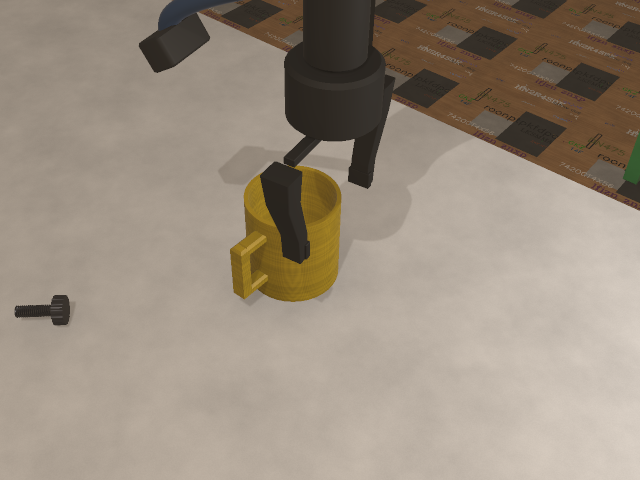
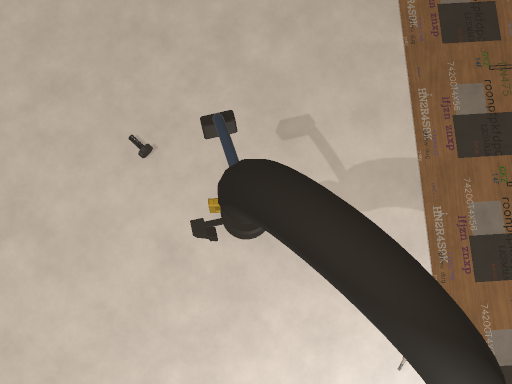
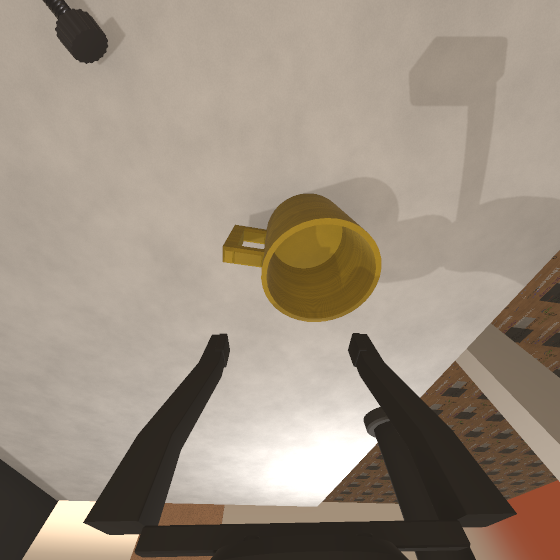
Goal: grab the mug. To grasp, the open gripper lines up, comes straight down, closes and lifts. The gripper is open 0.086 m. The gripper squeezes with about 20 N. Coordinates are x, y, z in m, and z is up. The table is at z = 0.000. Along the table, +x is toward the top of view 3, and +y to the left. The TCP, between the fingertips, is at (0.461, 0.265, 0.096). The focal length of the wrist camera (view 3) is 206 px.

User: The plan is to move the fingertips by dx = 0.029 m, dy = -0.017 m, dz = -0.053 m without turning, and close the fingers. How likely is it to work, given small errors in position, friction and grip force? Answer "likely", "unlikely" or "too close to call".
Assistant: likely

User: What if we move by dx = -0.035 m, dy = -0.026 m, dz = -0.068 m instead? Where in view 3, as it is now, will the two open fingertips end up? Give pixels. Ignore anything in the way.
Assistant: (269, 315) and (348, 315)

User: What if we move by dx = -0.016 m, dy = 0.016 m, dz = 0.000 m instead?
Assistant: (209, 357) and (324, 356)
